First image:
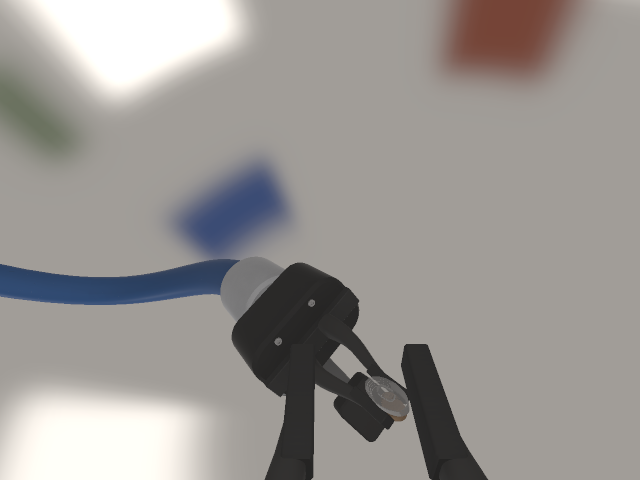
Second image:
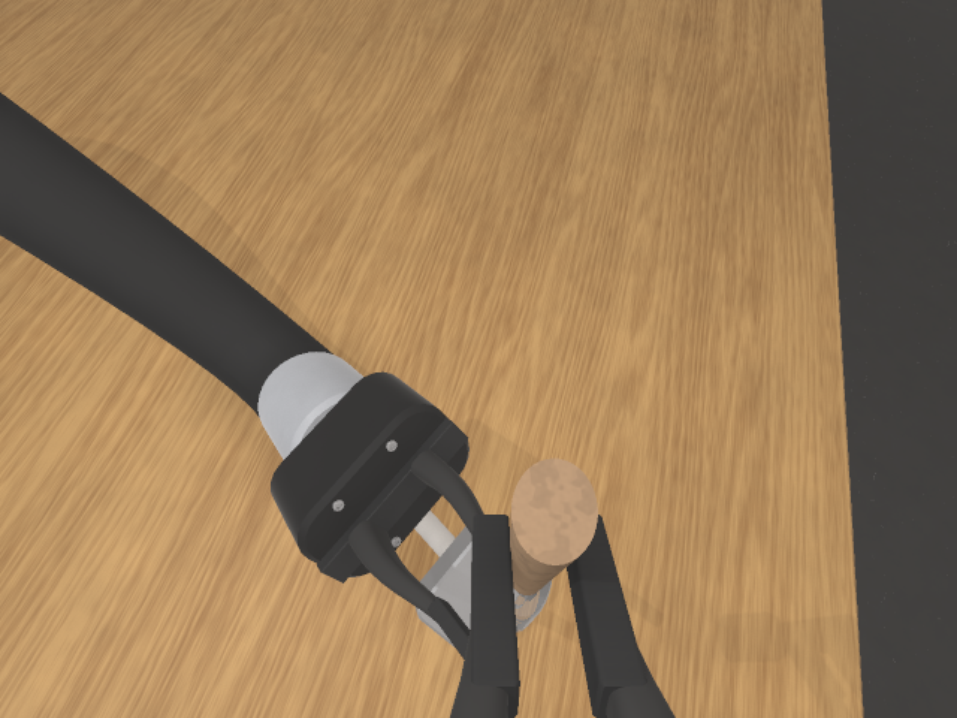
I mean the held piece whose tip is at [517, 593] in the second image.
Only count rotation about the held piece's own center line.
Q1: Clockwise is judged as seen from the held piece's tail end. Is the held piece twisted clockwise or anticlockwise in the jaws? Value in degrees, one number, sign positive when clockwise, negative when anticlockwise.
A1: 11

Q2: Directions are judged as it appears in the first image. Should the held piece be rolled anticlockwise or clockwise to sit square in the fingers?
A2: clockwise

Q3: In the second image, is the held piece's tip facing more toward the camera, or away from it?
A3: away

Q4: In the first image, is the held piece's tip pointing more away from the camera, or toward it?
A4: toward
